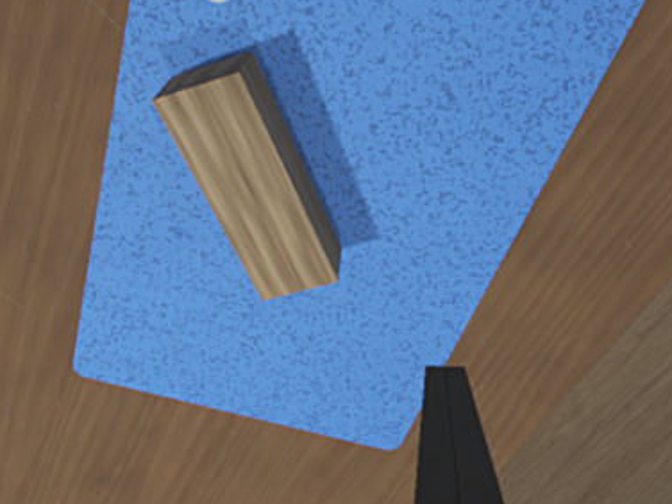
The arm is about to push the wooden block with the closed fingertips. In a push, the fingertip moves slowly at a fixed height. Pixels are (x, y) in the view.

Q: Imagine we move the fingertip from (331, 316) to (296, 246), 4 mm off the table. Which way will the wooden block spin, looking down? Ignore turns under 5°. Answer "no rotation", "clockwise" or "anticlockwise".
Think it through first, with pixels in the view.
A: In the view, it goes mostly up.
The center of mass is at (257, 183). Projected to the push's height, it's at (261, 173).
The push's line passes through the center of mass.
Pushing up, through the center of mass, slides it with almost no turn.
Answer: no rotation
